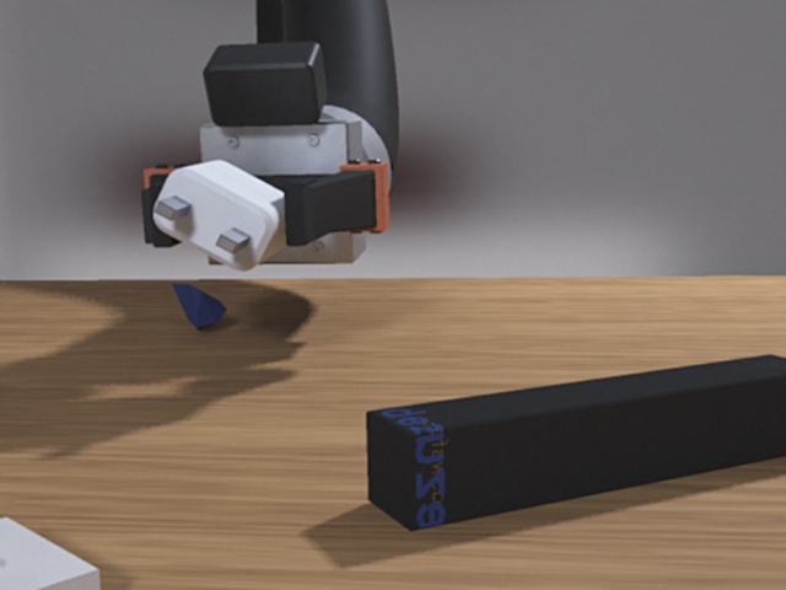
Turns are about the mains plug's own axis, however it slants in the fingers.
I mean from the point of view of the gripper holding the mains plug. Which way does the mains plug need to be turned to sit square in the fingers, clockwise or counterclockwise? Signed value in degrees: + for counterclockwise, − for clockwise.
-29
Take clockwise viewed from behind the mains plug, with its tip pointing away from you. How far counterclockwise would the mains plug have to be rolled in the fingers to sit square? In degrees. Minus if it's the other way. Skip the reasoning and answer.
-29
